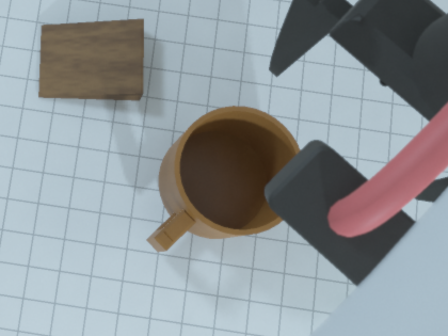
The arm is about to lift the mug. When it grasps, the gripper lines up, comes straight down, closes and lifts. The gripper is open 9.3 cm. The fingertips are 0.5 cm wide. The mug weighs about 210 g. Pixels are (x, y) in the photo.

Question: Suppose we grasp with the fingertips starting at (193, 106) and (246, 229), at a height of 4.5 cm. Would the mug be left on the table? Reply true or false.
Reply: true
